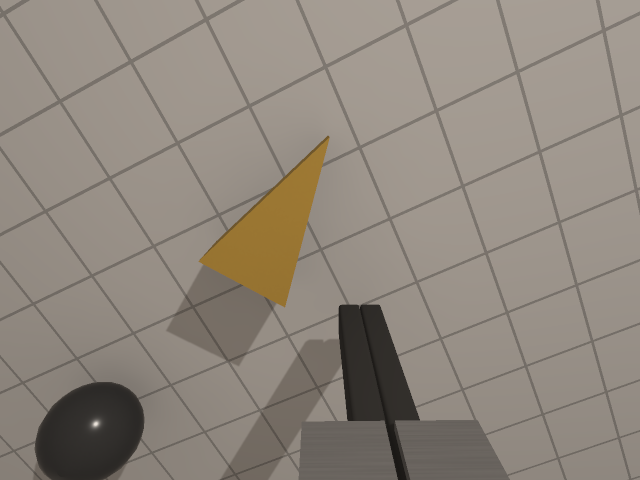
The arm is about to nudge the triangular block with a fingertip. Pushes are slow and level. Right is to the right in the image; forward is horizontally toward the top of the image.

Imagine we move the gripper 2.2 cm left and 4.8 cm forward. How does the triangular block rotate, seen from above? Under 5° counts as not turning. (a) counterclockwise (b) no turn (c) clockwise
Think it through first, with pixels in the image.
The push goes from (359, 318) to (298, 190).
In the image, it goes mostly up.
The center of mass is at (273, 230).
The push's line passes right of the center of mass.
Pushing up, right of the center of mass, turns it counterclockwise.
Answer: a

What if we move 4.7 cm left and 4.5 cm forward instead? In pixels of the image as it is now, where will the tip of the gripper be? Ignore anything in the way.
(224, 200)

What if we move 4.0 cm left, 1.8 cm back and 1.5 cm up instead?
(246, 386)

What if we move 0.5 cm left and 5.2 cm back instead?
(342, 428)

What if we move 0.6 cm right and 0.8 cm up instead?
(377, 329)

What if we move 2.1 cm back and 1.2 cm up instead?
(360, 385)
